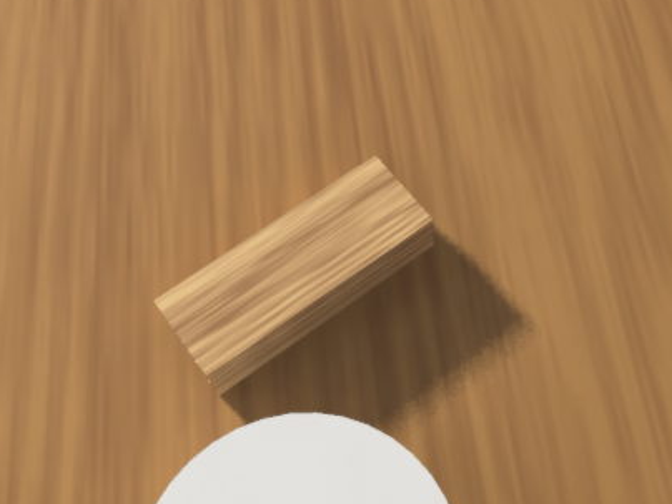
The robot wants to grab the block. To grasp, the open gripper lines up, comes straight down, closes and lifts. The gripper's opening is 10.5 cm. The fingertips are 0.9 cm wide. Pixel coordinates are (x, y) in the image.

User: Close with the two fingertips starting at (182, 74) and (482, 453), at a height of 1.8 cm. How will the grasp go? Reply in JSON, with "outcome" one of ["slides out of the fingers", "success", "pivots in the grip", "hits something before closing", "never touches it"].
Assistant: {"outcome": "never touches it"}
